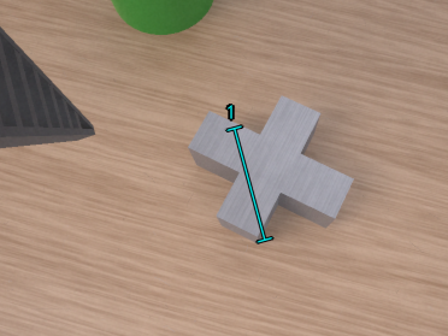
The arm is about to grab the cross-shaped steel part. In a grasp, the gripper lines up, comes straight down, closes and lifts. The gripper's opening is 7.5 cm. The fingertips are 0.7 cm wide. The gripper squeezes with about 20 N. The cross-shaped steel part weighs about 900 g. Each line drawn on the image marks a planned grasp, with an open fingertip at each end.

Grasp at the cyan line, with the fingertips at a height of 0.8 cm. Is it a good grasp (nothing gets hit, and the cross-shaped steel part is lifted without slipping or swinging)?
Yes
